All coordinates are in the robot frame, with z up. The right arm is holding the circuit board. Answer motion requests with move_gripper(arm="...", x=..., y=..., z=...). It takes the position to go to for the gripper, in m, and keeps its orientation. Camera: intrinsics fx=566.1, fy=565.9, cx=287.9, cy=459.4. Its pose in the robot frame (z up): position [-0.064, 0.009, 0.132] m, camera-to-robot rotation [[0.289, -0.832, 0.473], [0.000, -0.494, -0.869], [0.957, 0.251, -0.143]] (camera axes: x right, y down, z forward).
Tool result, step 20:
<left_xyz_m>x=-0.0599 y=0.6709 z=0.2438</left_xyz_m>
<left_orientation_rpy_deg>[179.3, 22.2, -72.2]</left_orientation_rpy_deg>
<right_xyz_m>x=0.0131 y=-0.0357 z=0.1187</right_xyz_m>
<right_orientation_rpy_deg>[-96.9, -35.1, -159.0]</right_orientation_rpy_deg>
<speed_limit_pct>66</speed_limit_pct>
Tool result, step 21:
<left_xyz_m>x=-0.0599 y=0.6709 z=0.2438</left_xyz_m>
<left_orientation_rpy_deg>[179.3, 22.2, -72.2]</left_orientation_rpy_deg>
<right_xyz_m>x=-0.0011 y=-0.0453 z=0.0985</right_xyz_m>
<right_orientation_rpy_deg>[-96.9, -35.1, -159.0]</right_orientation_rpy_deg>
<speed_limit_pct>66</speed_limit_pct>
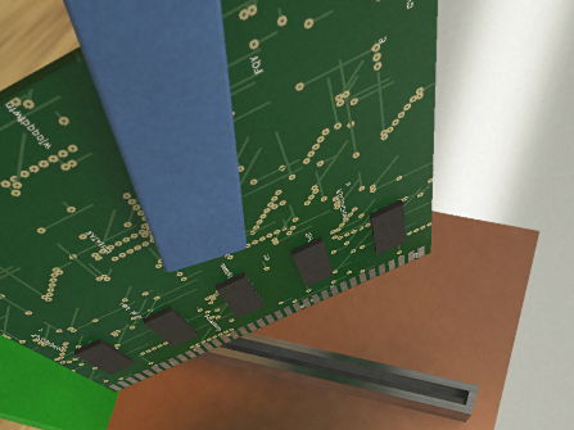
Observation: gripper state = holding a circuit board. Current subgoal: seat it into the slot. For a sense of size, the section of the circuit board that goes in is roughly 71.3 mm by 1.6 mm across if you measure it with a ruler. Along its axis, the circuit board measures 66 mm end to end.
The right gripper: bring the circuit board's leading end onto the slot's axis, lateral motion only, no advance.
move_gripper(arm="right", x=-0.0023, y=-0.0457, z=0.1070)
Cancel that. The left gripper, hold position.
move_gripper(arm="left", x=-0.0599, y=0.6709, z=0.2438)
